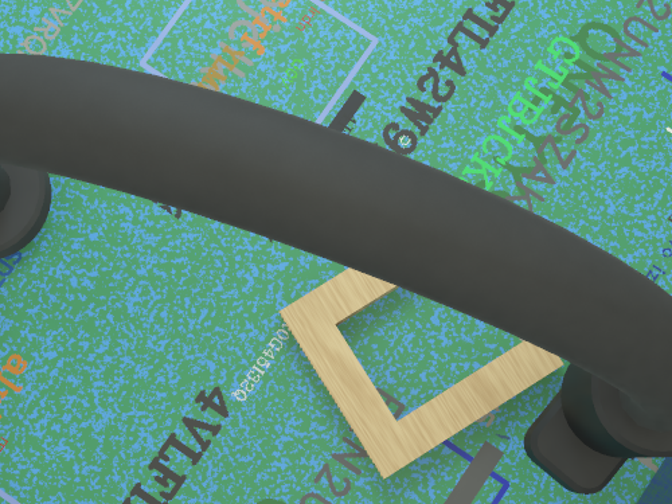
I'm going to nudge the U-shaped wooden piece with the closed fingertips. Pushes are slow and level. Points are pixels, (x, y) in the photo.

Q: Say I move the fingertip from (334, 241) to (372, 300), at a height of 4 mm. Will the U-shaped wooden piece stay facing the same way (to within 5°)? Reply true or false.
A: true
